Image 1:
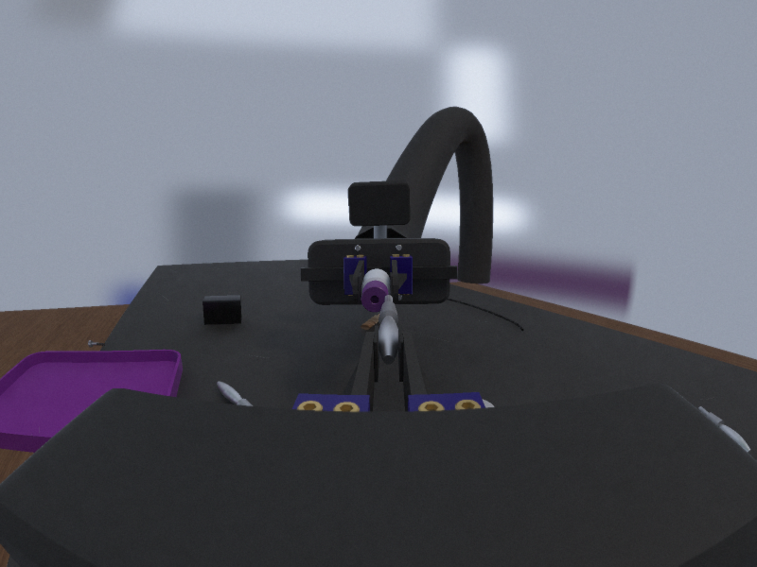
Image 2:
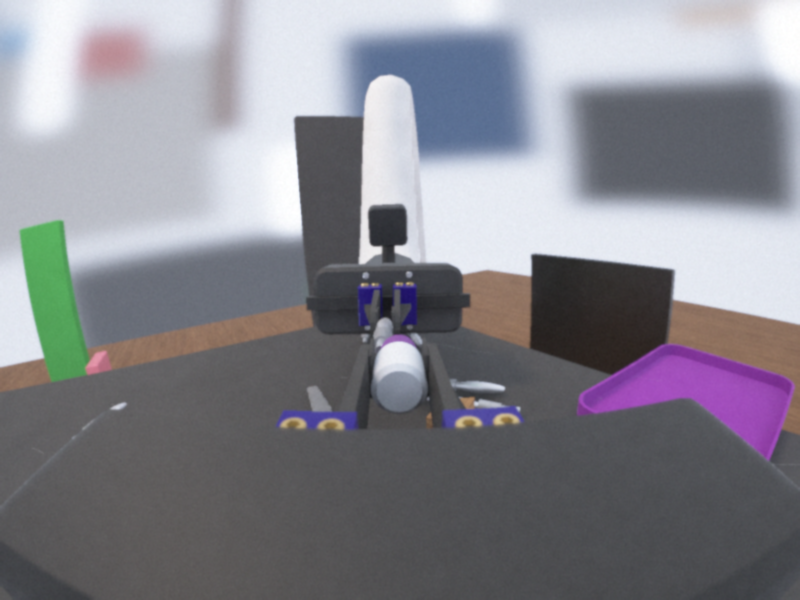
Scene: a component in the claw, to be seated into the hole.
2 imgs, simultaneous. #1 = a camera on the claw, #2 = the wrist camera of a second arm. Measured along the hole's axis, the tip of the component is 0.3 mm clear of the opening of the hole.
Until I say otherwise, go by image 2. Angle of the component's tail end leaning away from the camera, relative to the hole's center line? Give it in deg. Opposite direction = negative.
2.8

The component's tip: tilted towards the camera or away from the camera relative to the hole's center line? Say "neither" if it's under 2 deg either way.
towards
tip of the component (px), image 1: (388, 298)
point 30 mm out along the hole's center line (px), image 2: (398, 333)
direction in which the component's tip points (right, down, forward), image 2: [0.00, 0.11, -0.99]

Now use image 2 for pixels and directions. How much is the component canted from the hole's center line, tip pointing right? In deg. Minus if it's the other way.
-0.5
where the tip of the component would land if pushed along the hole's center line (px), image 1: (388, 298)
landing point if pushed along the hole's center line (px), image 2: (380, 350)
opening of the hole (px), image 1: (374, 299)
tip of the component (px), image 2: (380, 350)
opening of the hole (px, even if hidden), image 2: (398, 351)
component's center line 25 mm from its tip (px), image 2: (382, 337)
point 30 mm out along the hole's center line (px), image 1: (372, 317)

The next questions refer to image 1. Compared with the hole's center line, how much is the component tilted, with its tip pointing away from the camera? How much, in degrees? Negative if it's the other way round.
-2.8

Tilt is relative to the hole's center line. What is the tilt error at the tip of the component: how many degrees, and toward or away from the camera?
2.8° toward the camera
